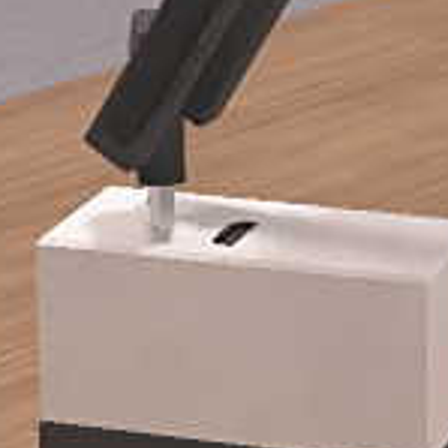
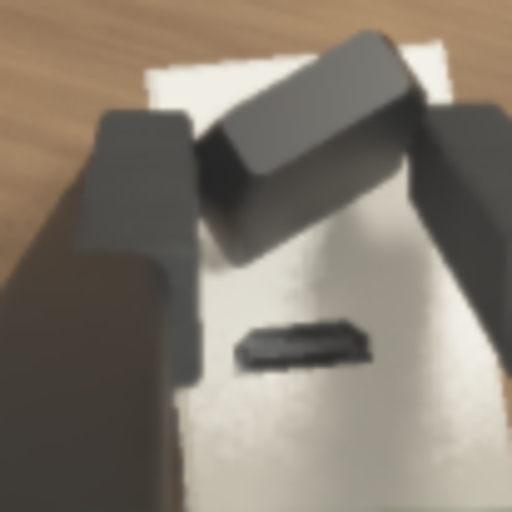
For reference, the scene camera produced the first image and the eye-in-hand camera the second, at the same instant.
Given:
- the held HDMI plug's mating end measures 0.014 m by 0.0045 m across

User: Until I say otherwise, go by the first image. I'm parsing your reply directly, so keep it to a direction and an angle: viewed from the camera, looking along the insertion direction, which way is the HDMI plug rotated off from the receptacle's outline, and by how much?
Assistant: counterclockwise 25°
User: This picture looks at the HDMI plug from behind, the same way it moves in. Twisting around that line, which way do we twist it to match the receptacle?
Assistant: Clockwise.
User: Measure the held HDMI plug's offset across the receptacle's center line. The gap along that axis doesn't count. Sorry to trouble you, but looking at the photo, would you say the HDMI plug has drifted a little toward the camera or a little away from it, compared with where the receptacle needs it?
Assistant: away
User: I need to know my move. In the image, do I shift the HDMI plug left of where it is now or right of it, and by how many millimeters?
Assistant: Right of it, 13.1 mm
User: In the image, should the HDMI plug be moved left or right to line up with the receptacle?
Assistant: Right
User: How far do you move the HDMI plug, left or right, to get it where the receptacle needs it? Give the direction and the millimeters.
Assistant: 13.1 mm right
